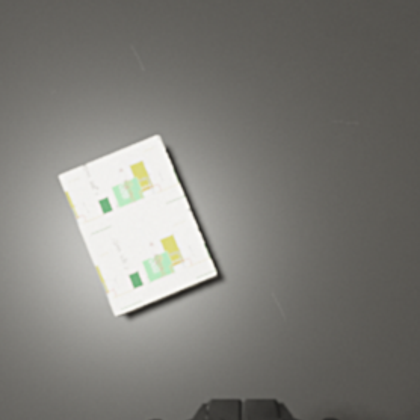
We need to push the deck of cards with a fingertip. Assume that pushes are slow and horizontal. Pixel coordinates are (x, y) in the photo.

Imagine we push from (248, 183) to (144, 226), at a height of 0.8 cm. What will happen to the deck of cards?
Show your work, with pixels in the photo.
In the photo, it goes mostly left.
The center of mass is at (140, 227).
The push's line passes through the center of mass.
Pushing left, through the center of mass, slides it with almost no turn.
Answer: It slides along with almost no turn.
